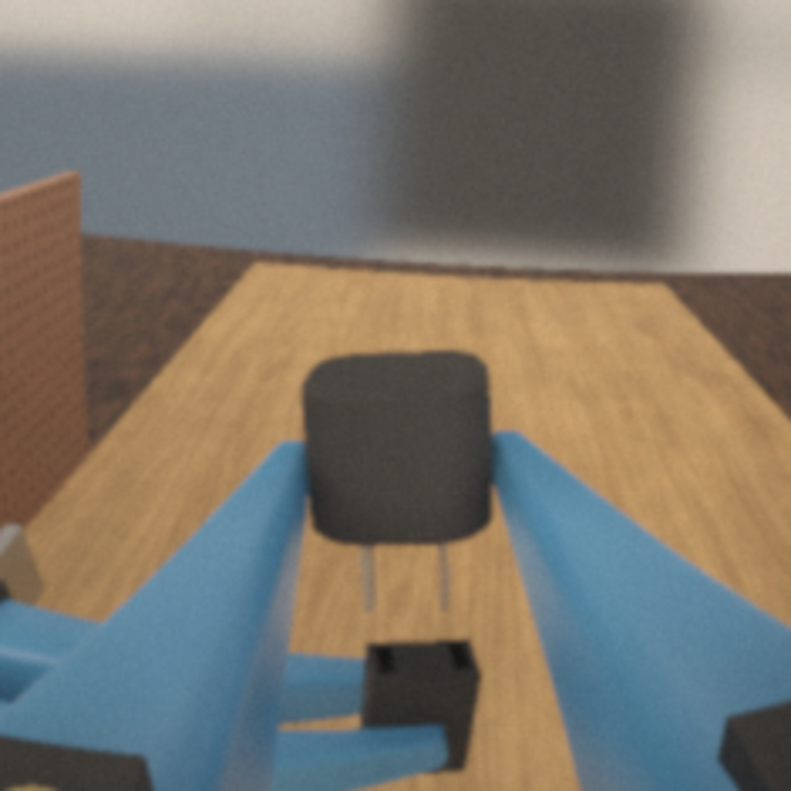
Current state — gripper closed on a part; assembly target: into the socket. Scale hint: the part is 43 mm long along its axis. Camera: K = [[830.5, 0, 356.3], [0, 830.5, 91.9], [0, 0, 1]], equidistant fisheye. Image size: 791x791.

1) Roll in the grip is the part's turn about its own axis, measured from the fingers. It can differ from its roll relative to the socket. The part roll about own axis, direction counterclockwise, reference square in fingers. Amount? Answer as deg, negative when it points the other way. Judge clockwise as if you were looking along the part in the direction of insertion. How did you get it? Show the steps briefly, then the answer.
Across its tip, its midline runs from (365, 603) to (449, 602)
Square in the fingers, that would run from (365, 605) to (449, 600)
So it's rolled about 5° clockwise
=> -5

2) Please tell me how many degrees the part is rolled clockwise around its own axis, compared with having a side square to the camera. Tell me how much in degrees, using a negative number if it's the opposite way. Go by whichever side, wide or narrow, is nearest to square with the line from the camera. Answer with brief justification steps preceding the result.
Across its tip, its midline runs from (365, 603) to (449, 602)
Square to the camera, that would run from (365, 605) to (449, 600)
So it's rolled about 4° clockwise
=> 4

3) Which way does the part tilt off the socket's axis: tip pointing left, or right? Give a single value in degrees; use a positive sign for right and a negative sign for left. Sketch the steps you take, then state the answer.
Tip at (407, 603)
30 mm back along its center line: (399, 447)
If it were straight, that would be at (420, 452)
The difference has a component of 21.5 px left
At about 6.31 px/mm, that's 21.5 / 6.31 = 3.4 mm
Its tail end leans asin(3.4 / 30) = 7° that way, so its tip points right
=> 7

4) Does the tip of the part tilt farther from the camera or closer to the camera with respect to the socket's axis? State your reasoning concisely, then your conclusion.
If it were straight, the part would be seen about 54° from end-on
It's seen about 58° from end-on
Its tail end leans 58 - 54 = 4° farther from the camera, so its tip points closer to the camera
=> closer

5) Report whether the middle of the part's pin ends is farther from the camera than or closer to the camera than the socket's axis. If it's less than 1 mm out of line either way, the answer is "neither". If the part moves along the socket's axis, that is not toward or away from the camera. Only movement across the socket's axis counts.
farther

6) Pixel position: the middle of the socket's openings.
(422, 657)

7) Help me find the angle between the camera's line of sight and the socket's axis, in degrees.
51°

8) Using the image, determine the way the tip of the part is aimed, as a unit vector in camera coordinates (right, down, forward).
[0.06, 1.00, -0.07]

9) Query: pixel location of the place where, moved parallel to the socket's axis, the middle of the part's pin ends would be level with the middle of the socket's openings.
(403, 642)

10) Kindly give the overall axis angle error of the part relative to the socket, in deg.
7°
